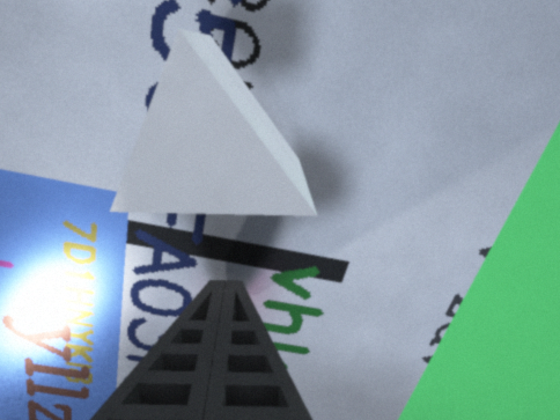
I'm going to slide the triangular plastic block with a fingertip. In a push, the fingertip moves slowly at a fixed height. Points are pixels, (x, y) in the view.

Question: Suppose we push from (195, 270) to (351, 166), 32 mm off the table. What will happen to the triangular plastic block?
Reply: It slides, and turns counterclockwise by about 30° (seen from above).
